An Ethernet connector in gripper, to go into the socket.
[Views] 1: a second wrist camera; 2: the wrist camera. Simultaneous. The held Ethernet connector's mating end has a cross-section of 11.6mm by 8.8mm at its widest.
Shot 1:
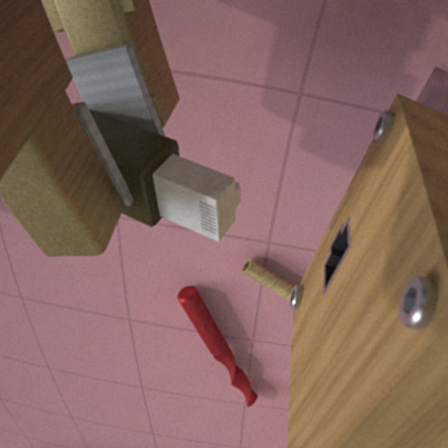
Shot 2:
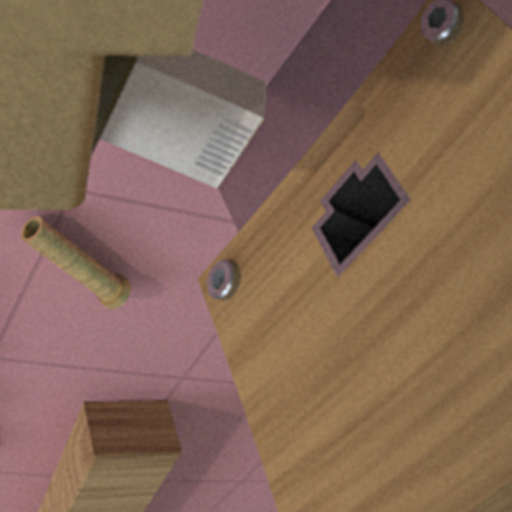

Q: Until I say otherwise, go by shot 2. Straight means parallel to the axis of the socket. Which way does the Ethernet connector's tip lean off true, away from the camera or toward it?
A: Toward
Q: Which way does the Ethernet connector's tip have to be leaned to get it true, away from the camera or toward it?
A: Away
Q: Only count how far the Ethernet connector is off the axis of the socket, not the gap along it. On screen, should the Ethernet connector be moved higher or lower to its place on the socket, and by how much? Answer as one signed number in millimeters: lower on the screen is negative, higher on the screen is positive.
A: -3 mm
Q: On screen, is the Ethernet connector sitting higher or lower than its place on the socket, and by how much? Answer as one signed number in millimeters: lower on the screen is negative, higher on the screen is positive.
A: +3 mm
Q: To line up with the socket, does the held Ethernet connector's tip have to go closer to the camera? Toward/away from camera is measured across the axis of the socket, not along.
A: no
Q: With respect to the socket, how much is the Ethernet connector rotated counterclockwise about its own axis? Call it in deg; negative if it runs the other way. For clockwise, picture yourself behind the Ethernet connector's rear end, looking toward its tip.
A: -12.6
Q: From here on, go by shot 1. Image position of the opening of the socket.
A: (336, 256)
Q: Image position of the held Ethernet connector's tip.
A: (227, 210)
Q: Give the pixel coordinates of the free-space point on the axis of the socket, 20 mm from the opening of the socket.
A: (242, 228)
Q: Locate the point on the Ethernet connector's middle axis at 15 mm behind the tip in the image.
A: (165, 185)
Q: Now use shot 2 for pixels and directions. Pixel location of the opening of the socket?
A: (358, 214)
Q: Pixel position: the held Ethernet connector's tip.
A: (243, 136)
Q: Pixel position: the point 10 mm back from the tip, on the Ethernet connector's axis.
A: (162, 101)
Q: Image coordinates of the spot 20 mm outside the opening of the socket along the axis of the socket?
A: (251, 166)
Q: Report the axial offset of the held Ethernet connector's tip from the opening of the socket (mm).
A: 24
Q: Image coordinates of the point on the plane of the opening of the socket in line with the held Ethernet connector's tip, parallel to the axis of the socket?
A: (373, 198)
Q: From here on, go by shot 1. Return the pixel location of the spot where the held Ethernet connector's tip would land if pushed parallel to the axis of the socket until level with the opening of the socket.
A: (342, 245)
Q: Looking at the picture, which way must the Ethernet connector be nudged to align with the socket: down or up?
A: Down
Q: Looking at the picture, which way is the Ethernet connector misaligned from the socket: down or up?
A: Up
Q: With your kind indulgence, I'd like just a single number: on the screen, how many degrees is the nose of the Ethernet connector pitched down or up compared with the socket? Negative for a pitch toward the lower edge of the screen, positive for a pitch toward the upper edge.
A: -5.3°
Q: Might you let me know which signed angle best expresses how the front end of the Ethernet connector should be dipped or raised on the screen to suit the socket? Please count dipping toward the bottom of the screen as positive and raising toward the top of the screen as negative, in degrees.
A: -5.3°
